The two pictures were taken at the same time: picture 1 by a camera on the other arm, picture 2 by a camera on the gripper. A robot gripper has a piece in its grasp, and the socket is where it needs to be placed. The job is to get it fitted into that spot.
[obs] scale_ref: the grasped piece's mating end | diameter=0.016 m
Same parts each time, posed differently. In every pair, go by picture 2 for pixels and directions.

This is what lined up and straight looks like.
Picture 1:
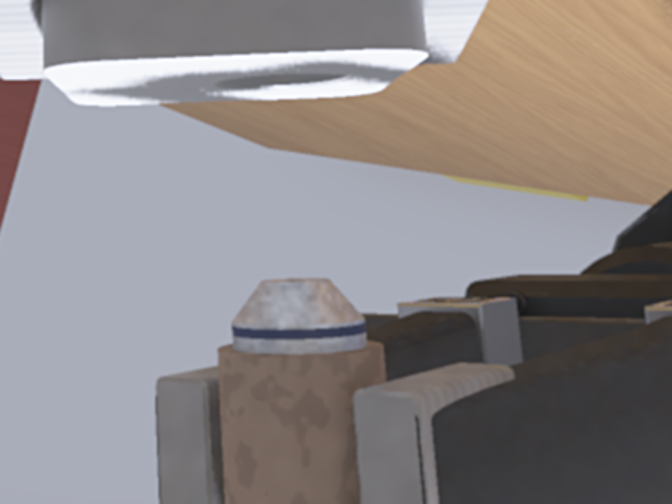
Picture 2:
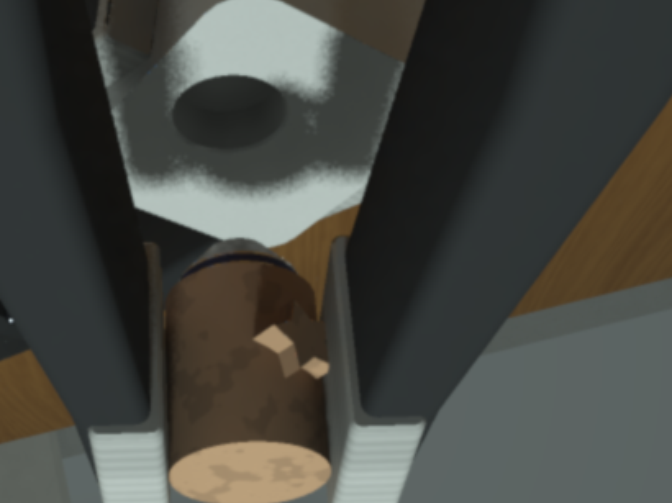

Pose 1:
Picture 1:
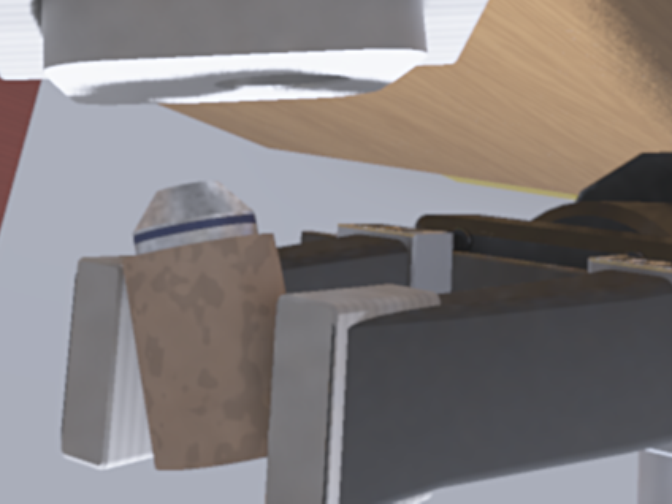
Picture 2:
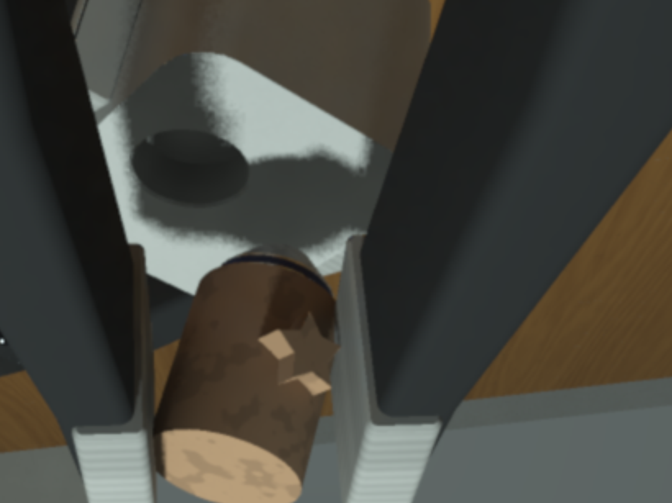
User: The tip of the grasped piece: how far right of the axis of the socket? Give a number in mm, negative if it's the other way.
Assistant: +14.0
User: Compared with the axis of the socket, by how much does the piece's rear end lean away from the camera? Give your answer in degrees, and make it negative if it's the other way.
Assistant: -1
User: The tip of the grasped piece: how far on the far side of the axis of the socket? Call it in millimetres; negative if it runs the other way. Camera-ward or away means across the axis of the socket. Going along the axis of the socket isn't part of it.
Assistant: +1.7
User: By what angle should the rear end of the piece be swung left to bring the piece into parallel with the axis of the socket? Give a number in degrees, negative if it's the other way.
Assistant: -9
